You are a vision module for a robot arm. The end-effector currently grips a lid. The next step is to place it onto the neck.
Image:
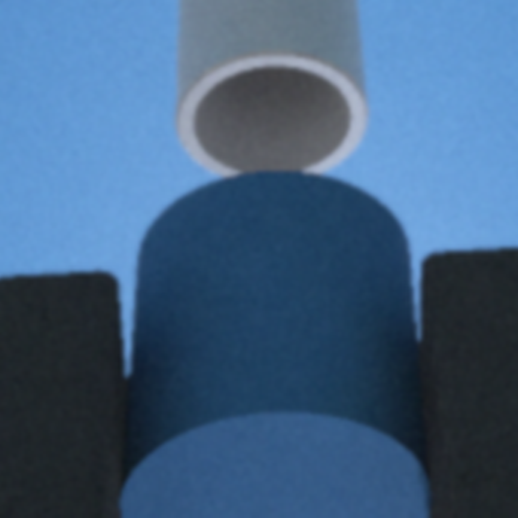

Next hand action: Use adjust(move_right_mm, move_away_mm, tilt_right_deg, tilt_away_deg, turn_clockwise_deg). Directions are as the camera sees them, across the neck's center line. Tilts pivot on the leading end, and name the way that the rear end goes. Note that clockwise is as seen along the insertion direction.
adjust(0.2, -0.4, 1, 1, 0)
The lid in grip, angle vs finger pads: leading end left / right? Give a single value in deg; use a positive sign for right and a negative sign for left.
1
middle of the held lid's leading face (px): [274, 261]
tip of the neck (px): [272, 121]
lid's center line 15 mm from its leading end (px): [275, 424]
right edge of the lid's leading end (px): [410, 256]
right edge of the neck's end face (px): [368, 116]
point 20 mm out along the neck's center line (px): [279, 313]
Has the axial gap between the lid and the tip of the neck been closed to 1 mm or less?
no
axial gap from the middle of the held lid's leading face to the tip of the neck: 14.6 mm
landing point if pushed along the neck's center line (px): [270, 125]
